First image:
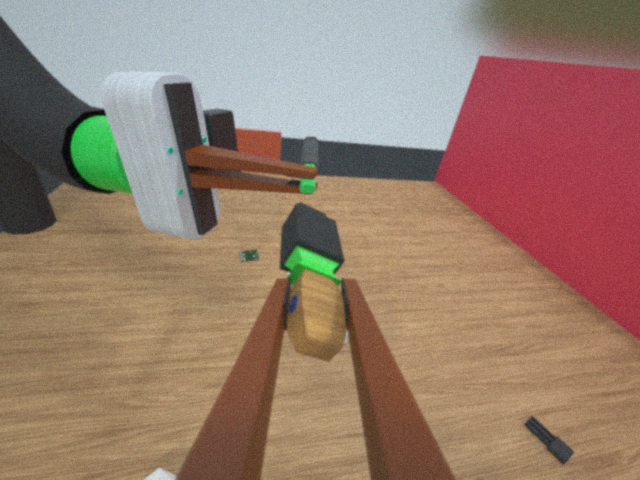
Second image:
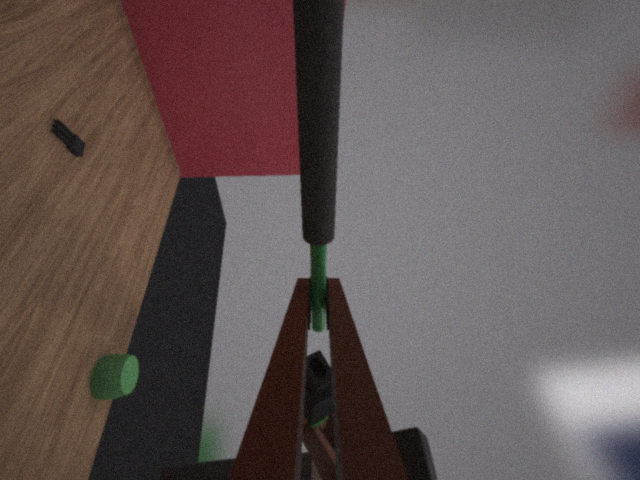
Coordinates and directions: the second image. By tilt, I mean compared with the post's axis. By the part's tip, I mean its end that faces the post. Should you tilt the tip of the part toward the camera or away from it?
away
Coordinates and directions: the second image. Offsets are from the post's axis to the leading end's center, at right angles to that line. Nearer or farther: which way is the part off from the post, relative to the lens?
Farther
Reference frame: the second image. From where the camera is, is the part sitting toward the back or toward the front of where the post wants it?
back
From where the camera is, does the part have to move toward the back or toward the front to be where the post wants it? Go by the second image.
front
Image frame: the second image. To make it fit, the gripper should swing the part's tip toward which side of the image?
Left
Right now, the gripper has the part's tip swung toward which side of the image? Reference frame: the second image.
Right
